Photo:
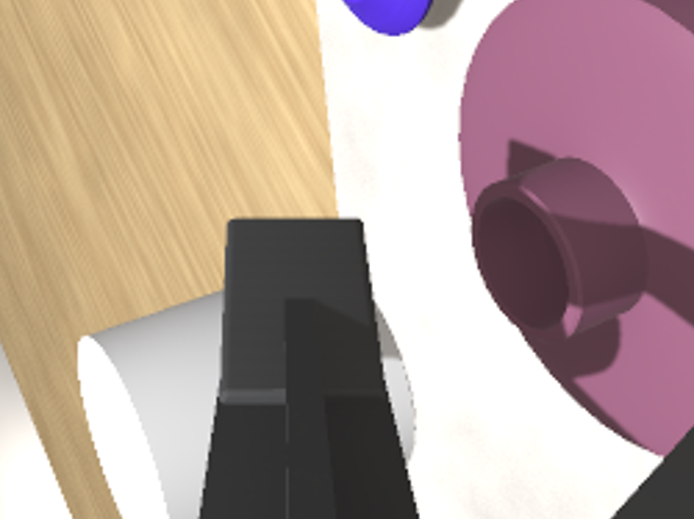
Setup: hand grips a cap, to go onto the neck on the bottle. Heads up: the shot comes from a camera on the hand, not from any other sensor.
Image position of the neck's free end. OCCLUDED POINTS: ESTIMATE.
[521, 263]
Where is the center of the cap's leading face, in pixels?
[354, 364]
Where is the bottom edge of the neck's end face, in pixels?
[555, 339]
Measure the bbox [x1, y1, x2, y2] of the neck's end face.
[471, 186, 577, 340]
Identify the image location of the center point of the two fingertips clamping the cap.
[294, 358]
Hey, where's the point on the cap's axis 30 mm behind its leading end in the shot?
[135, 448]
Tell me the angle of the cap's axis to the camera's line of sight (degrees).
67.2°
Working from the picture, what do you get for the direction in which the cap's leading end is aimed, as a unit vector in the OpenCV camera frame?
[0.89, -0.27, 0.38]
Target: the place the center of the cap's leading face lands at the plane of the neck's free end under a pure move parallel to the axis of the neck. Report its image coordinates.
[535, 287]
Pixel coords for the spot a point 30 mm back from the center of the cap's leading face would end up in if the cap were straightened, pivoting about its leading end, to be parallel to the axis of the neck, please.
[139, 455]
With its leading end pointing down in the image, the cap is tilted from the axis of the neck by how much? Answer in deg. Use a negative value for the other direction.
1.8
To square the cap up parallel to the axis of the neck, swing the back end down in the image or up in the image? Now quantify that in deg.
Down, 1.8°
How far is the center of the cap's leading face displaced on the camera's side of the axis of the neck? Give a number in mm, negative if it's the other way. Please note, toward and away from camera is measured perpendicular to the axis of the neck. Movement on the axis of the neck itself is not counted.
0.8
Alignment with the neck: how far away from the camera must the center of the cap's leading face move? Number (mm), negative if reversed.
0.8
